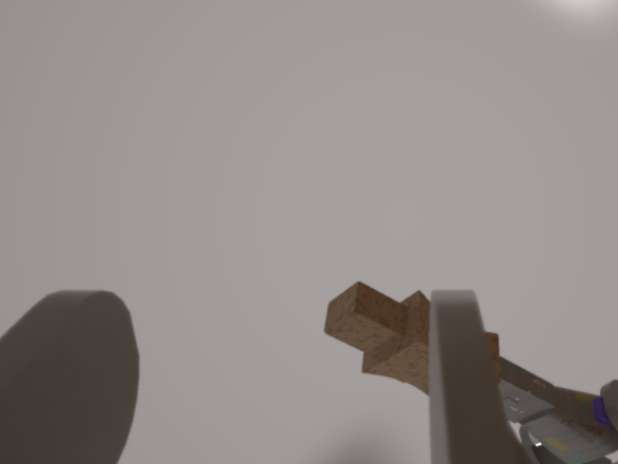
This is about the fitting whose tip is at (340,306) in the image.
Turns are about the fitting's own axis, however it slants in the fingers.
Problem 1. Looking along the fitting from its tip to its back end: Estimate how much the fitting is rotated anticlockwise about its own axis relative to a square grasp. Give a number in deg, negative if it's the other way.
-7

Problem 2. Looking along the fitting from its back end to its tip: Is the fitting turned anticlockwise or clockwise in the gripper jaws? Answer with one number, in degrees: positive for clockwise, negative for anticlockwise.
-7
